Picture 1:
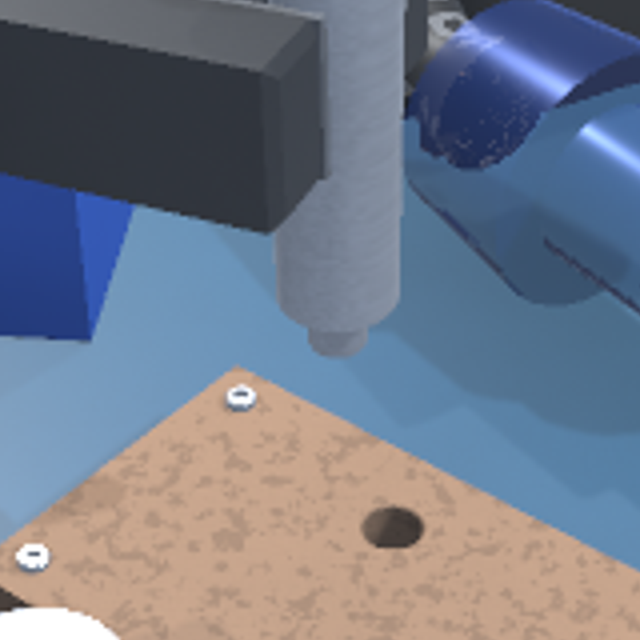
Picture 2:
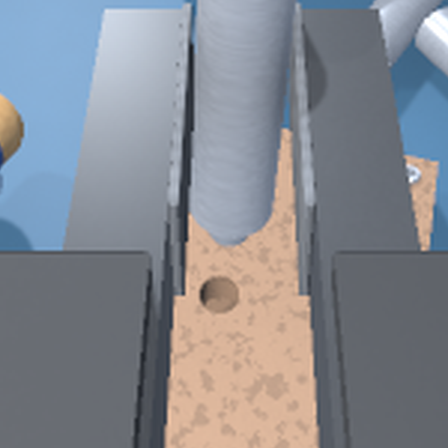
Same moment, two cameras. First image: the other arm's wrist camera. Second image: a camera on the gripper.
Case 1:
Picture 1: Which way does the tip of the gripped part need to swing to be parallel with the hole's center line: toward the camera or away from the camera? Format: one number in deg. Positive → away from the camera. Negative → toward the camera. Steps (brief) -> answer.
Tip at (337, 339)
30 mm back along its center line: (336, 124)
If it were straight, that would be at (333, 118)
The difference has a component of 5.8 px toward the camera
At about 5.21 px/mm, that's 5.8 / 5.21 = 1.1 mm
Its rear end leans asin(1.1 / 30) = 2° that way, so its tip points away from the camera
Answer: -2
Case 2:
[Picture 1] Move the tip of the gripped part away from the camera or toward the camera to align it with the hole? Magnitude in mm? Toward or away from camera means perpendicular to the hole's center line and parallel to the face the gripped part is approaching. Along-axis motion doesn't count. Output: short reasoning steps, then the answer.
Picture 1: tip at (337, 339), hole at (392, 527)
Picture 2: tip at (229, 229), hole at (219, 293)
Let g be the gap along the axis, d the offset away from picture 1's camera, and s the offset to the right in picture 1
s ≈ -6.3 mm
In picture 1 it looks 21.5 mm out along the axis: 0.73 g + 0.68 d + 0.01 s = 21.5
In picture 2 it looks 1.3 mm across the axis (right is positive): -0.91 d - 0.41 s = 1.3
Solving: g = 28.2 mm, d = 1.4 mm
Answer: 1.4 mm toward
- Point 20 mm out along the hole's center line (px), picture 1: (393, 402)
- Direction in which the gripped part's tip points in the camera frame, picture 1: [0.06, 0.72, 0.69]
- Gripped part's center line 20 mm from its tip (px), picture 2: (235, 147)
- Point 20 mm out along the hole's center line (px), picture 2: (221, 227)
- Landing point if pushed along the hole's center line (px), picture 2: (226, 325)
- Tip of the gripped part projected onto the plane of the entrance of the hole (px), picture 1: (340, 519)
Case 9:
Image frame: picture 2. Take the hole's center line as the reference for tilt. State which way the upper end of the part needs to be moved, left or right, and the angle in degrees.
Left, 2 degrees
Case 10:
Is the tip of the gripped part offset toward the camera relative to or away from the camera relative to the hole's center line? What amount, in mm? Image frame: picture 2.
6.4 mm toward
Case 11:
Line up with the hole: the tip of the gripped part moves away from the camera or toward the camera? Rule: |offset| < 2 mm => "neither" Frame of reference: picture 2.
Away
